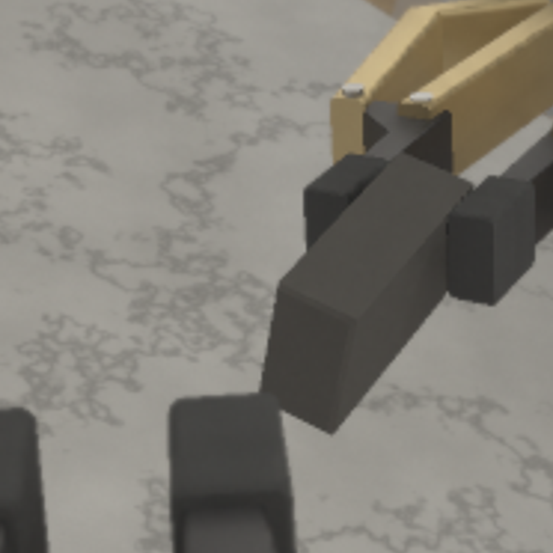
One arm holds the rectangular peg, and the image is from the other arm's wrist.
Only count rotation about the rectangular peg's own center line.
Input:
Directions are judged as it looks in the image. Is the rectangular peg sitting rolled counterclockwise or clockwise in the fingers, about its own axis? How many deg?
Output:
Clockwise, 16.3°
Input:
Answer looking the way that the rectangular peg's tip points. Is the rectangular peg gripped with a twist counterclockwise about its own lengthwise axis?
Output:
Yes
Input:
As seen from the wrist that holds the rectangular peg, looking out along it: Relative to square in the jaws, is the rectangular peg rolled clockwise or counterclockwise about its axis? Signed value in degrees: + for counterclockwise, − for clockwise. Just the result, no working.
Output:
16.3
